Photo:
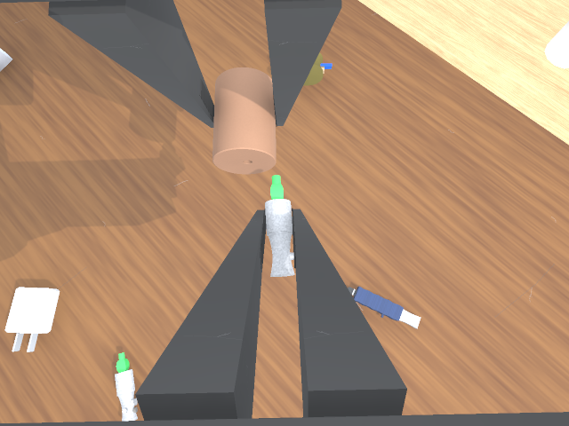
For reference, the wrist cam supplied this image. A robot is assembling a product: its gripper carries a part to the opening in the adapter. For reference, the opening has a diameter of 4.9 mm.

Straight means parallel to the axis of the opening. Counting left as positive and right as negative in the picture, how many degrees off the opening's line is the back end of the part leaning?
-3°
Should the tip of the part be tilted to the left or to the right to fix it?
The tip should be tilted to the right.
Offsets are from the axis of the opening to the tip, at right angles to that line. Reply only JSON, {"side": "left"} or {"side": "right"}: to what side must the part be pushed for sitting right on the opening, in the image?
{"side": "left"}
